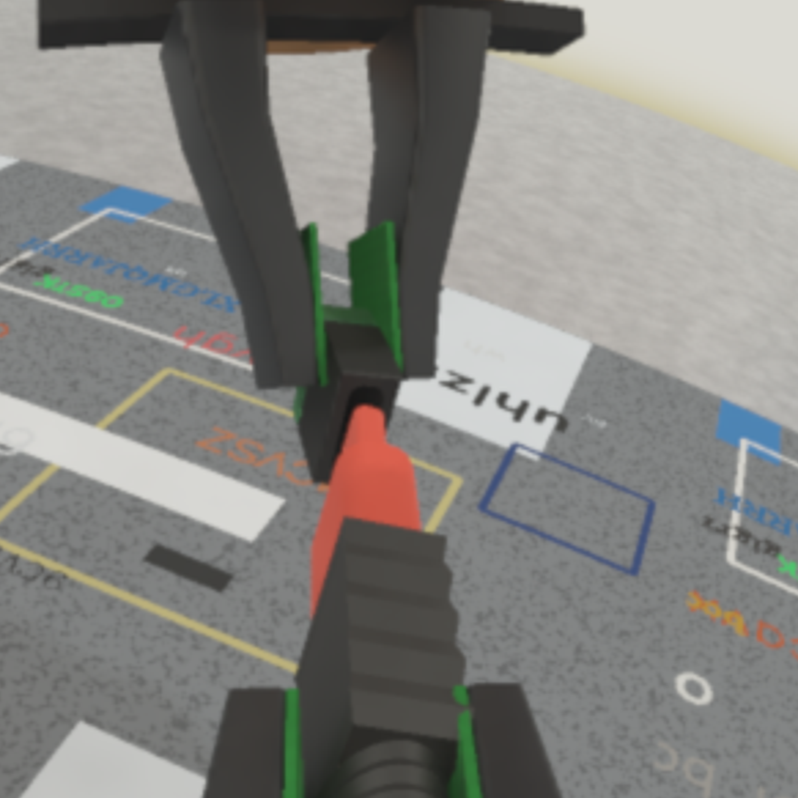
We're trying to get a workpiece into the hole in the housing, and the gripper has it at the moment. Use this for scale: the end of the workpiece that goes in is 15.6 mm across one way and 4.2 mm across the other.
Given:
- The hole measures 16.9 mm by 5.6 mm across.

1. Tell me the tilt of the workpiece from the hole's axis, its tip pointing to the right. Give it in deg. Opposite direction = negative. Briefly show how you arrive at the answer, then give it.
Tip at (356, 450)
50 mm back along its center line: (371, 700)
If it were straight, that would be at (443, 708)
The difference has a component of 65.4 px to the left
At about 9.15 px/mm, that's 65.4 / 9.15 = 7.1 mm
Its tail end leans asin(7.1 / 50) = 8° that way, so its tip points to the right
Answer: +8

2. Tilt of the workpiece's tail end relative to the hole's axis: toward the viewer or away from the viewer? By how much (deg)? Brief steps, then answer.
If it were straight, the workpiece would be seen about 37° from end-on
It's seen about 32° from end-on
Its tail end leans 37 - 32 = 5° toward the viewer, so its tip points away from the viewer
Answer: 5 degrees toward

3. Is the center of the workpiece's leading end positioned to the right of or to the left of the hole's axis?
Left

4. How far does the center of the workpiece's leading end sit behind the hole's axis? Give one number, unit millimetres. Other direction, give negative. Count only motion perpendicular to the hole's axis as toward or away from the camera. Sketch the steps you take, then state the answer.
Tip at (356, 450), hole at (357, 432)
Gap along the axis ≈ 10.5 mm
Pushed straight in, it lands at (343, 411)
Its miss has a component of 24.4 px toward the viewer
Scale that way ≈ 5.32 px/mm
Offset = 24.4 / 5.32 = 4.6 mm
Answer: -4.6

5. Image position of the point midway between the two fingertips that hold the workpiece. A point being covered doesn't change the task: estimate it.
(374, 763)

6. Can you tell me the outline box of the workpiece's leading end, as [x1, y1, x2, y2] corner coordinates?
[333, 406, 380, 491]

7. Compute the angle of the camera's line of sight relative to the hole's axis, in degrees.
36

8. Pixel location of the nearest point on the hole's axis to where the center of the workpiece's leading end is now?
(370, 471)

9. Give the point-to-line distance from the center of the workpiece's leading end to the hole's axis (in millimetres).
4.7
